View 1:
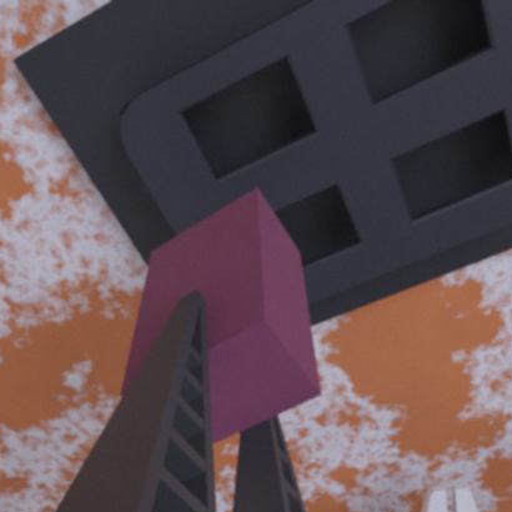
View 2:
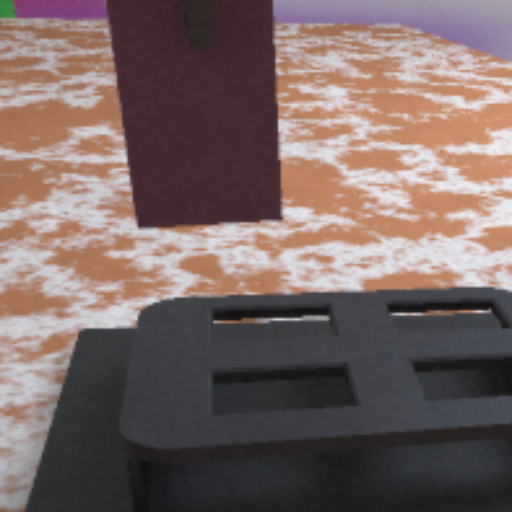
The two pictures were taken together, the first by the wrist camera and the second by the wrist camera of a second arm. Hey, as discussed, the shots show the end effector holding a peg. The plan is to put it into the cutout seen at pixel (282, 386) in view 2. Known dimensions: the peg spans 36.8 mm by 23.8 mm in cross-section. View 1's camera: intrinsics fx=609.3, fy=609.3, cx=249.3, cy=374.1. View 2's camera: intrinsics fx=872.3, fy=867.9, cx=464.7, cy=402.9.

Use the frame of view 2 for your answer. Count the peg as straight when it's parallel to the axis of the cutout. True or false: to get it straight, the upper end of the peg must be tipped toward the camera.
False
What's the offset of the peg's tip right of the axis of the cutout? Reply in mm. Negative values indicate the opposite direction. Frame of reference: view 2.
-17
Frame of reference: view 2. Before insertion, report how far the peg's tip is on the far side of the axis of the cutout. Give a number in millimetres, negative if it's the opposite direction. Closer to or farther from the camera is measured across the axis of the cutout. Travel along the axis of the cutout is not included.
+26
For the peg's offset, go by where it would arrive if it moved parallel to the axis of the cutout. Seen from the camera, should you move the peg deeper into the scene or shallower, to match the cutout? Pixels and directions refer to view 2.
Shallower
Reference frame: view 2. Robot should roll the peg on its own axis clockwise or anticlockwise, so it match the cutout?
clockwise
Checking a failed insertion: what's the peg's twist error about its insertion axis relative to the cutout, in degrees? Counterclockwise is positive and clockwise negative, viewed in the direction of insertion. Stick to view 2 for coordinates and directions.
7°
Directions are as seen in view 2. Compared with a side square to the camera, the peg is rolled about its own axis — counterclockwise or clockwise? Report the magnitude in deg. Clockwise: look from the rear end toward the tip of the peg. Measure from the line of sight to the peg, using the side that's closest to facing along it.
Counterclockwise, 5 degrees
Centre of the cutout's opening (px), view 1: [301, 236]
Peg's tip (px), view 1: [225, 251]
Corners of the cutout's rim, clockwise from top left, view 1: [241, 229], [338, 185], [361, 244], [268, 282]
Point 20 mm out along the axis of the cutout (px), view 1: [305, 263]
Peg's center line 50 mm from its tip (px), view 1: [222, 358]
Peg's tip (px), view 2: [206, 209]
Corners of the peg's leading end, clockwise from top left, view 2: [132, 199], [267, 192], [282, 220], [137, 229]
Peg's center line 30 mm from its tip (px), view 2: [196, 95]
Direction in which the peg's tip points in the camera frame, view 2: [-0.07, 0.85, 0.52]
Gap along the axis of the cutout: 42 mm
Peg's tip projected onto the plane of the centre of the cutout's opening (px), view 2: [218, 349]
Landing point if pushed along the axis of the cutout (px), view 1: [228, 195]
